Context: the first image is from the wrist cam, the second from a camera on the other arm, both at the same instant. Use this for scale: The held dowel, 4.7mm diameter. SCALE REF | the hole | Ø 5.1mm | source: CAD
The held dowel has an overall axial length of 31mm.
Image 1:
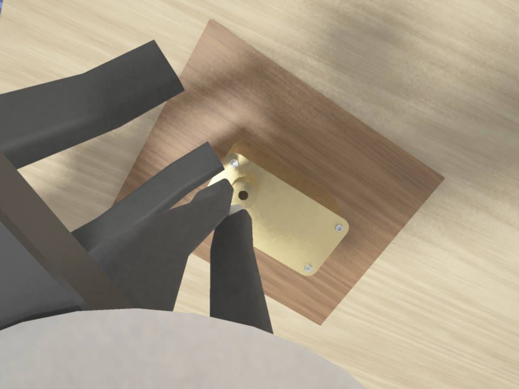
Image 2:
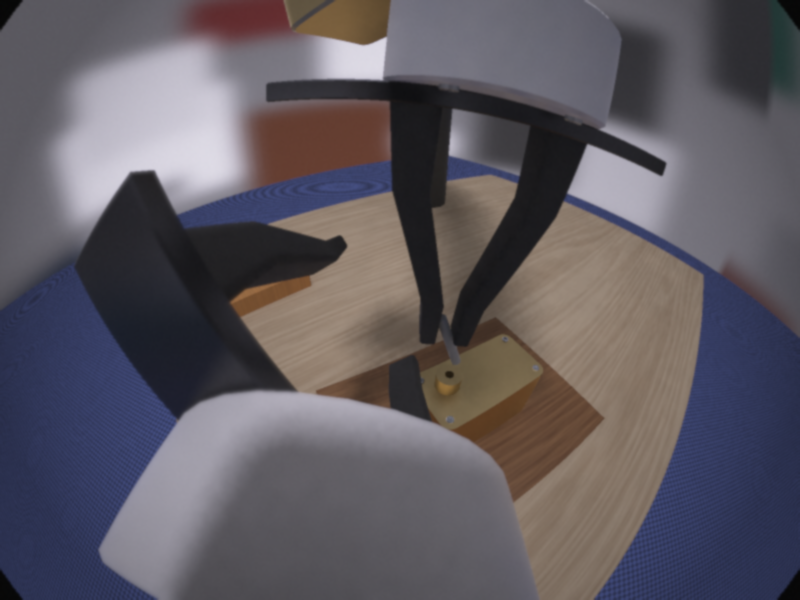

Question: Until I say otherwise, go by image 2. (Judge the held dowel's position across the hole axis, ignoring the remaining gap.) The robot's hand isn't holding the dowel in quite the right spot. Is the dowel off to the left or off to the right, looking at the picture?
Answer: It's off to the right.
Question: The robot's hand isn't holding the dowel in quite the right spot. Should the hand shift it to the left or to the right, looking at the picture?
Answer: It should shift it to the left.
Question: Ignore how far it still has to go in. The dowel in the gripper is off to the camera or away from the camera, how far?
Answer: To the camera, 1.7 mm.
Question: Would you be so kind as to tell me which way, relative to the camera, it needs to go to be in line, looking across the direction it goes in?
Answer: Away from the camera
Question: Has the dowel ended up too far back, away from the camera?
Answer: No
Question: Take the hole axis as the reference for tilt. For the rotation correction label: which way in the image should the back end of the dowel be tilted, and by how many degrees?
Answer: Right, 19.2°
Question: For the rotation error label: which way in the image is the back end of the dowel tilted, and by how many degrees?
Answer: Left, 19.2°
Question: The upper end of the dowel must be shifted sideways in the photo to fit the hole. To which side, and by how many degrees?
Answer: Right, 19.2°
